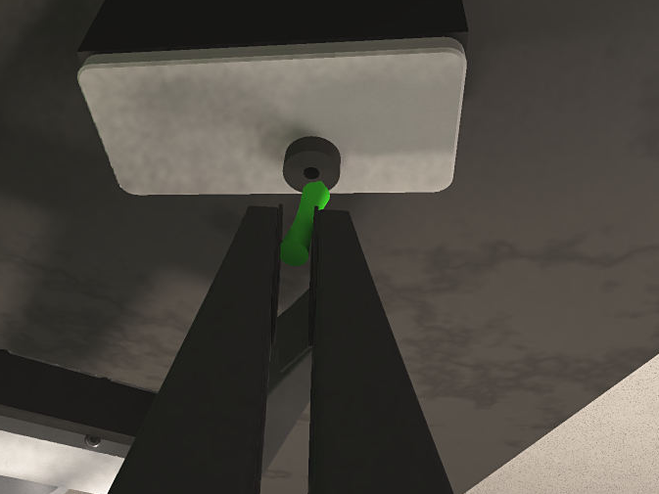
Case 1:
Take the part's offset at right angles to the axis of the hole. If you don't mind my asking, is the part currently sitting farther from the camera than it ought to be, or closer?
closer
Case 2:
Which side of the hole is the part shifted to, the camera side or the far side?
The camera side, 1.3 mm.
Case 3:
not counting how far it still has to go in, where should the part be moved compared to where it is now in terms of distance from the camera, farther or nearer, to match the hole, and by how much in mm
farther, 1.3 mm
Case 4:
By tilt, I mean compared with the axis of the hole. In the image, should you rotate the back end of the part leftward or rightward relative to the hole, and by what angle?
Rightward, 9.2°
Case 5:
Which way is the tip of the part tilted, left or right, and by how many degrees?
Right, 9.2 degrees
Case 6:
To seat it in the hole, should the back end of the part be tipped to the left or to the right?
right
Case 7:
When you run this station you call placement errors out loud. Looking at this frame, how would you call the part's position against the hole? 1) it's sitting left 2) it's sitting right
2
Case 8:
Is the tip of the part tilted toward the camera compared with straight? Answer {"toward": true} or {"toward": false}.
{"toward": false}
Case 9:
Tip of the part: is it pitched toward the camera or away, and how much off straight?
Away, 10.0°
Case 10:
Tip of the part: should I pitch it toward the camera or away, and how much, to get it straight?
Toward, 10.0°
